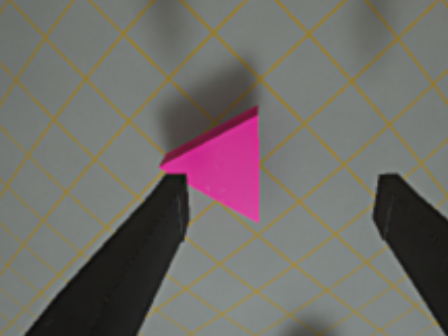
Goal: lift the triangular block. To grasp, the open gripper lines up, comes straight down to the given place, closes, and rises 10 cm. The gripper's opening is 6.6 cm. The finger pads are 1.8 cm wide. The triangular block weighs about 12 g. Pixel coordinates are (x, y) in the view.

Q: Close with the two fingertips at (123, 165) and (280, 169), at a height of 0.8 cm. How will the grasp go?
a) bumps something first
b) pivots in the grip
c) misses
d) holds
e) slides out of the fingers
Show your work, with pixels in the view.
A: Way in: clear.
The fingers overlap it by 0.6 cm from their tips.
Width at the pads: 3.9 cm
Once gripped, the pads press on it head-on.
Weight: about 12 g
Center of mass: (226, 164), 0.5 cm horizontally from the middle of where it's gripped
The pads can hold that.
Answer: d
